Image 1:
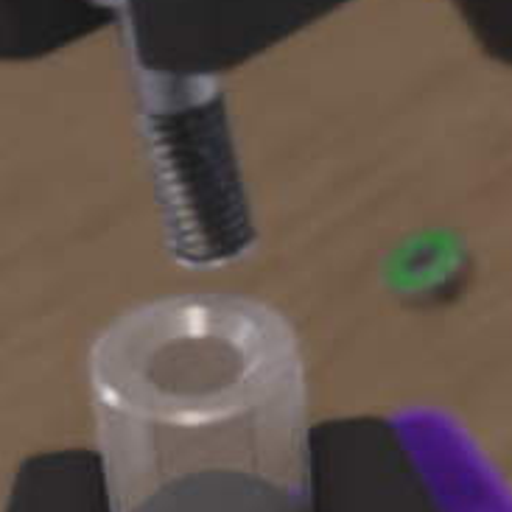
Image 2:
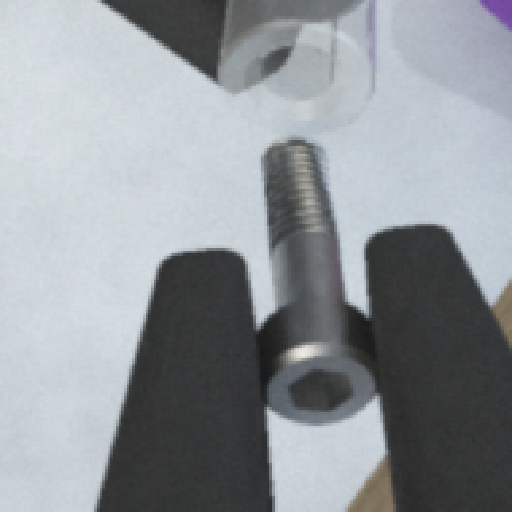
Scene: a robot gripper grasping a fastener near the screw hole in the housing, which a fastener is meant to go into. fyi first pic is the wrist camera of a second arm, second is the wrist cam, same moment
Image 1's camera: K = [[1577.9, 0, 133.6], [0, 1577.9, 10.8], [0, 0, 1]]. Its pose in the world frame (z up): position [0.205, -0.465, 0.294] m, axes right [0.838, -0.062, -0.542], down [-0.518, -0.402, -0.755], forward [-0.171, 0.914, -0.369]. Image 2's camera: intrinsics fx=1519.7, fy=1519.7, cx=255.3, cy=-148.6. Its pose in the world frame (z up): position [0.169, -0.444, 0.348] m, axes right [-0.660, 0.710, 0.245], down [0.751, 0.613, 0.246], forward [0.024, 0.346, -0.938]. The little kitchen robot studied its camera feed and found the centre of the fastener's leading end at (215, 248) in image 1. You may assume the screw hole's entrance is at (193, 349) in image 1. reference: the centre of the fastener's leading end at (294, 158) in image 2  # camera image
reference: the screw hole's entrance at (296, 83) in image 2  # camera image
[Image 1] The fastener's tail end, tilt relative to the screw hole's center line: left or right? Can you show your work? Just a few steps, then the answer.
Leading end at (215, 248)
10 mm back along its center line: (176, 89)
If it were straight, that would be at (198, 91)
The difference has a component of 21.7 px left
At about 18.42 px/mm, that's 21.7 / 18.42 = 1.2 mm
Its tail end leans asin(1.2 / 10) = 7° that way, so its leading end points right
So: left
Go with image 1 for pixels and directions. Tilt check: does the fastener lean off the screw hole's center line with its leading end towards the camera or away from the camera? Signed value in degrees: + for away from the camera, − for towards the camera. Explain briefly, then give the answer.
Leading end at (215, 248)
10 mm back along its center line: (176, 89)
If it were straight, that would be at (198, 91)
The difference has a component of 6.1 px away from the camera
At about 8.39 px/mm, that's 6.1 / 8.39 = 0.7 mm
Its tail end leans asin(0.7 / 10) = 4° that way, so its leading end points towards the camera
So: -4
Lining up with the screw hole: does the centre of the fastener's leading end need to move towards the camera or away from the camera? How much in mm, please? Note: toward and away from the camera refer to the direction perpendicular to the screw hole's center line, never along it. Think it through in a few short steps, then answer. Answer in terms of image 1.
Image 1: leading end at (215, 248), screw hole at (193, 349)
Image 2: leading end at (294, 158), screw hole at (296, 83)
Let g be the gap along the axis, d the offset away from image 1's camera, and s the offset to the right in image 1
s ≈ 1.9 mm
In image 1 it looks 5.4 mm out along the axis: 0.81 g + 0.59 d - 0.01 s = 5.4
In image 2 it looks 0.3 mm across the axis (right is positive): 0.72 d - 0.7 s = 0.3
Solving: g = 5.0 mm, d = 2.3 mm
So: towards, 2.3 mm
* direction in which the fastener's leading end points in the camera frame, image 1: [0.23, 0.91, 0.33]
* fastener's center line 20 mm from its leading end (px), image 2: (319, 380)
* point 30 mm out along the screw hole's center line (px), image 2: (269, 424)
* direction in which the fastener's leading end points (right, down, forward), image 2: [-0.06, -0.53, 0.84]
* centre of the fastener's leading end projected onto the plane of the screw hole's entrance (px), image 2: (297, 111)
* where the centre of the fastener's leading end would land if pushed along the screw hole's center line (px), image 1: (223, 322)
